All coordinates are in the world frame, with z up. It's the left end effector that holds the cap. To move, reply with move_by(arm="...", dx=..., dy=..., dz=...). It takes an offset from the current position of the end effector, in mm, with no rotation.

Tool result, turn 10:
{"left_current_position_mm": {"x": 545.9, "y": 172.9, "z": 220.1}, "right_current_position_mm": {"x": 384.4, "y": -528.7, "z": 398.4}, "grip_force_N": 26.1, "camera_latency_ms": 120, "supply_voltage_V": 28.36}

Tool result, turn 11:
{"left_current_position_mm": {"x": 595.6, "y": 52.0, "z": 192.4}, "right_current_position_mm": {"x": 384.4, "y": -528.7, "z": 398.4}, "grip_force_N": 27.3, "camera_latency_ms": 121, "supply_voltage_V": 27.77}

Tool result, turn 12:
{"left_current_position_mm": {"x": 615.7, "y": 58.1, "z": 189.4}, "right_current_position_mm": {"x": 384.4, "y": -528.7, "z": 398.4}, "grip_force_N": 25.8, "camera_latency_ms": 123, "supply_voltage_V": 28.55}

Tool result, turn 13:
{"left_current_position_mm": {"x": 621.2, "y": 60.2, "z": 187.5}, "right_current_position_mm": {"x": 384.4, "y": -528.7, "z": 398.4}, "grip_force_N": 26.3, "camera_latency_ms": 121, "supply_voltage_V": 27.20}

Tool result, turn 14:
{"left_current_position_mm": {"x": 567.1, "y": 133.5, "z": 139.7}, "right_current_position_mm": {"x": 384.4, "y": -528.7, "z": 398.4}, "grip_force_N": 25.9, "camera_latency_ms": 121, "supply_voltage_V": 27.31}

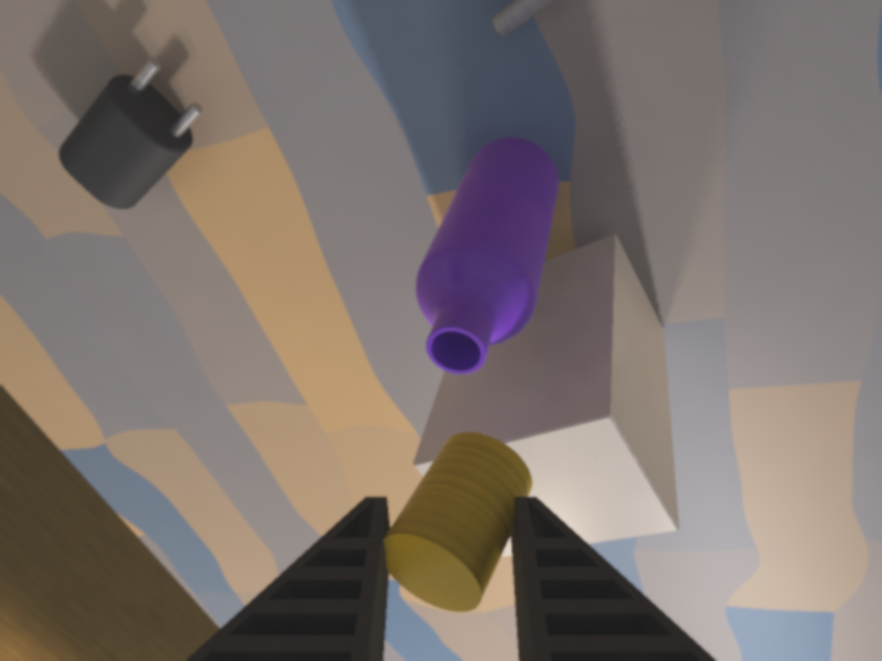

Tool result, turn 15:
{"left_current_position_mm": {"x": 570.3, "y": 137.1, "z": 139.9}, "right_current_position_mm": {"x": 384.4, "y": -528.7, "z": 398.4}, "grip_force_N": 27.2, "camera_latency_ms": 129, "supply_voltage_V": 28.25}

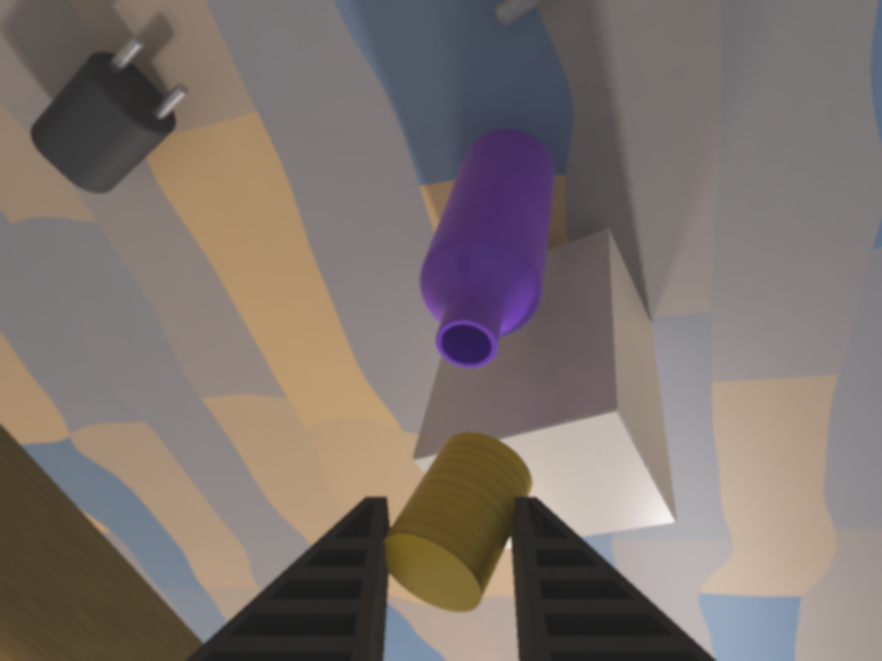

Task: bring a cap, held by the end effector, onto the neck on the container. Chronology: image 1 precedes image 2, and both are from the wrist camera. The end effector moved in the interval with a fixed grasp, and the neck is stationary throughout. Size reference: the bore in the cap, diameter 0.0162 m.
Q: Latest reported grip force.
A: 27.2 N
